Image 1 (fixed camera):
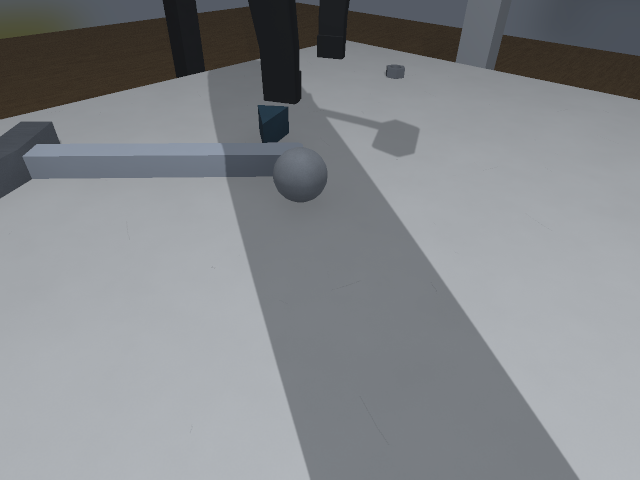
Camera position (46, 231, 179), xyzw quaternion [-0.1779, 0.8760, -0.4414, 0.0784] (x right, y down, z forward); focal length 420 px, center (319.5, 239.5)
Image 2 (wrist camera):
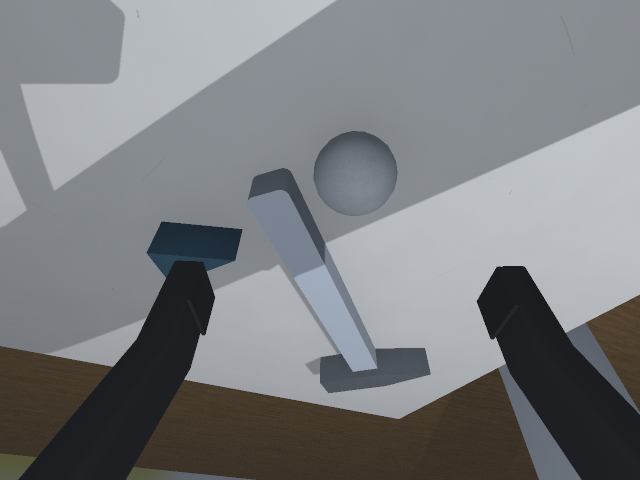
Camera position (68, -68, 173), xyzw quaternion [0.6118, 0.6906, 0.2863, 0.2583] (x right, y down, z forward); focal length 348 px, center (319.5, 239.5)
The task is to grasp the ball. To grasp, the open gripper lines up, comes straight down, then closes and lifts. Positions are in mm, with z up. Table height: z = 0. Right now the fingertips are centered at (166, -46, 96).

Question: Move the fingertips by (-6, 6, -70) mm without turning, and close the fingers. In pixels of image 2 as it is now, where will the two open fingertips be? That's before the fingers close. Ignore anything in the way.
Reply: (255, 159) and (457, 162)

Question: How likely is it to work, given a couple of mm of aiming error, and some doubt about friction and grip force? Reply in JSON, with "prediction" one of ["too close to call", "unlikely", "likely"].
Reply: {"prediction": "likely"}
